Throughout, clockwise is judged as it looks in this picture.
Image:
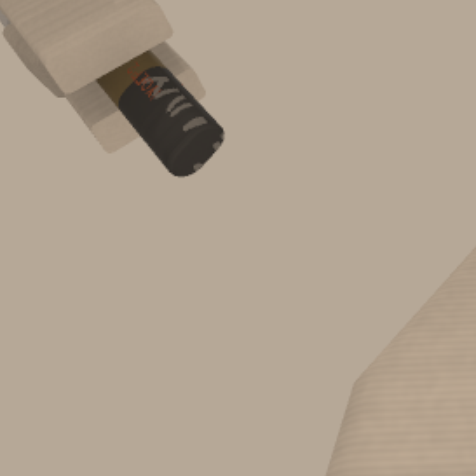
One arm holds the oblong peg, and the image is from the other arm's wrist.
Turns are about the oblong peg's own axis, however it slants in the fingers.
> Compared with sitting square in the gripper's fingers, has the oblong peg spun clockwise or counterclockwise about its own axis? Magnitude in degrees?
counterclockwise, 22 degrees
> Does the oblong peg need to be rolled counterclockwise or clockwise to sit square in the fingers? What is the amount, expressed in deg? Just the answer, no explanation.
clockwise, 22 degrees
